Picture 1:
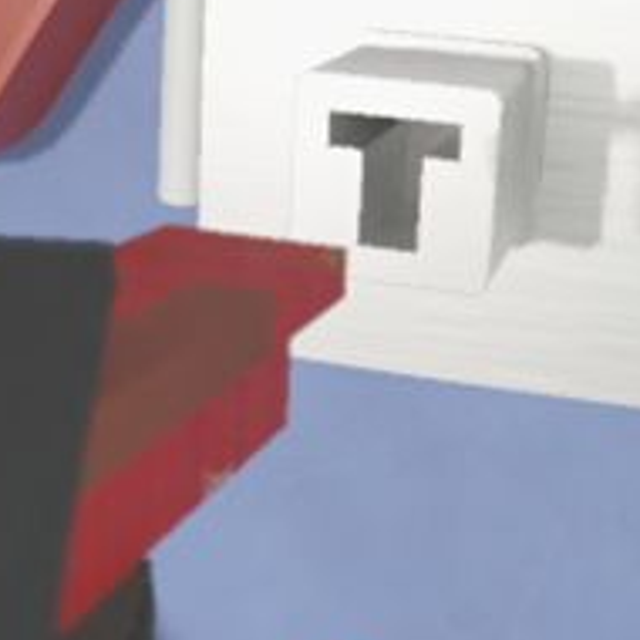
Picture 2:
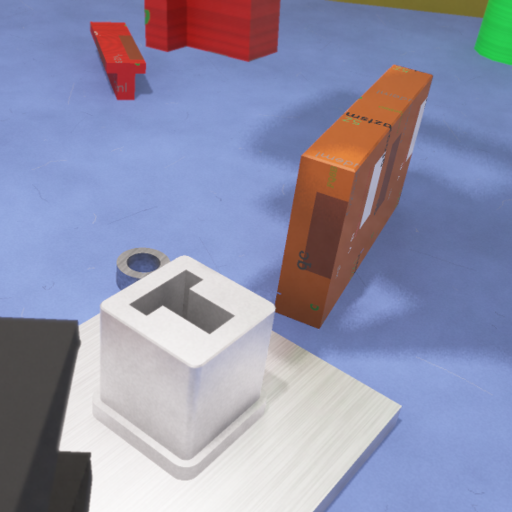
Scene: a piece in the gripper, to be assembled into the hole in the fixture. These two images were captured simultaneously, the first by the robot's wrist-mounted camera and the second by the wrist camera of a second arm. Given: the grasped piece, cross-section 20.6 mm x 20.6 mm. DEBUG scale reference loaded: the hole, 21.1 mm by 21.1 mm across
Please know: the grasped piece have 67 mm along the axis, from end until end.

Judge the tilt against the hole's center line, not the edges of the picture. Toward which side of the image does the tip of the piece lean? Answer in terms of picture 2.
Right
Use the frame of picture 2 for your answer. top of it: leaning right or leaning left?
left
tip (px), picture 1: [251, 328]
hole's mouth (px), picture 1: [390, 183]
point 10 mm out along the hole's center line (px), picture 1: [373, 199]
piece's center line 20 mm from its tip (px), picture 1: [179, 376]
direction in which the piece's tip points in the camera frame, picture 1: [0.21, -0.12, 0.97]
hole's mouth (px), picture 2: [189, 305]
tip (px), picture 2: [220, 46]
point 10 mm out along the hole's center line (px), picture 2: [192, 272]
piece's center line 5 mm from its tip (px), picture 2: [221, 20]
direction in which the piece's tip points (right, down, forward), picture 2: [-0.04, 0.85, 0.52]
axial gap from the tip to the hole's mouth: 65 mm
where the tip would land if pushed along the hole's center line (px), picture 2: [195, 304]
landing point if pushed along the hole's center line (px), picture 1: [398, 190]
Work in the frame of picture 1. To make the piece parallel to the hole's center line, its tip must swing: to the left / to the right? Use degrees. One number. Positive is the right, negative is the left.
0
